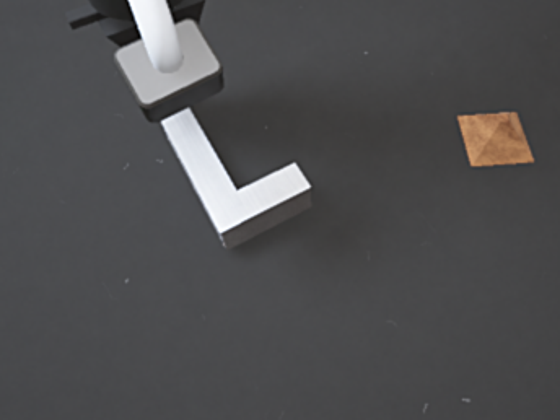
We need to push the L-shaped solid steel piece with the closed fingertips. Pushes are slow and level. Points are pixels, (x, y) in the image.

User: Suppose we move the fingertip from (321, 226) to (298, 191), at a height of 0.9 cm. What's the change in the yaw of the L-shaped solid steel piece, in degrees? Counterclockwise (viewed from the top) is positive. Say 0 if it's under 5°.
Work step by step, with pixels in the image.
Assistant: In the image, it goes mostly up.
The center of mass is at (225, 181).
The push's line passes right of the center of mass.
Pushing up, right of the center of mass, turns it counterclockwise.
Answer: 12
